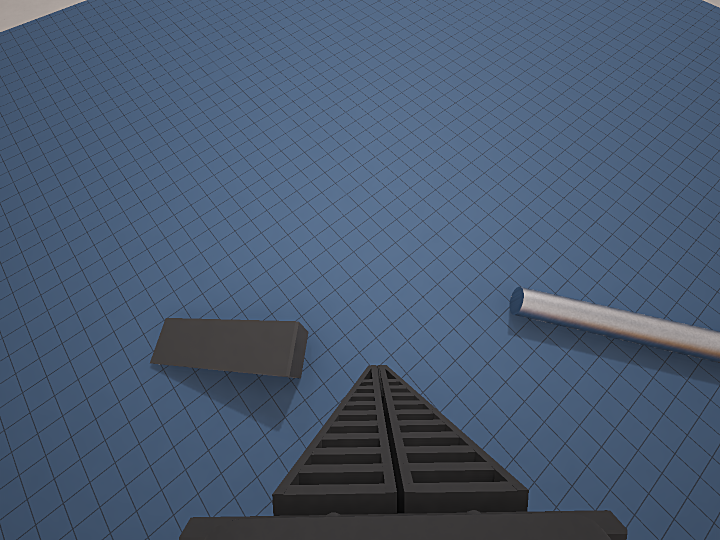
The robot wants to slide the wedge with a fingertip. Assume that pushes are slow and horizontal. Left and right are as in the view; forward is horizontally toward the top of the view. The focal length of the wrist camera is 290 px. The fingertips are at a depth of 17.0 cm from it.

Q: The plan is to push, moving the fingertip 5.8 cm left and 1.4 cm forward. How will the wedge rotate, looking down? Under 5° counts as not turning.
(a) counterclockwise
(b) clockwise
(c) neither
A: c
